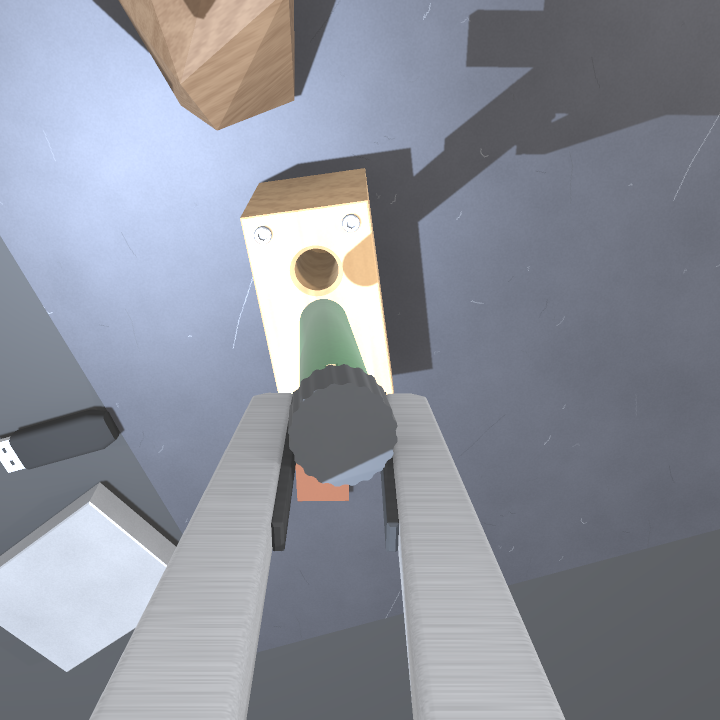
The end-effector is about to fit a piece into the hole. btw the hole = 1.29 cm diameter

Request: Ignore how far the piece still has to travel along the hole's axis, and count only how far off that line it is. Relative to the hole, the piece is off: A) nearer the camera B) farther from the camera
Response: B
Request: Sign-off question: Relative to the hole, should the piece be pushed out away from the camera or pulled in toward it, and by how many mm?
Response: In toward the camera, 3 mm
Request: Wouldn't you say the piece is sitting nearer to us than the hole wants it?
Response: No
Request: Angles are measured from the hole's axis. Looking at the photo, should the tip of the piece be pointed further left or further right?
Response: It should be pointed further right.
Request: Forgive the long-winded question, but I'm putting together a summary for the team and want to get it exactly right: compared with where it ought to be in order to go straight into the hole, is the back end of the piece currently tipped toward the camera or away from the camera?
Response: Toward
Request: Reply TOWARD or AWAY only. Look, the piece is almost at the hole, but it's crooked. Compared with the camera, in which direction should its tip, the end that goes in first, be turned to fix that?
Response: TOWARD
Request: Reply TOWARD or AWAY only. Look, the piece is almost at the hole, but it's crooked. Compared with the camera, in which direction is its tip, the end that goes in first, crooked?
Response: AWAY
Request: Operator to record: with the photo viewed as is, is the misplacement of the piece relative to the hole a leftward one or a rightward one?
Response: Rightward
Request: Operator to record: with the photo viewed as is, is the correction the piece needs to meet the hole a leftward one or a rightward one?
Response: Leftward
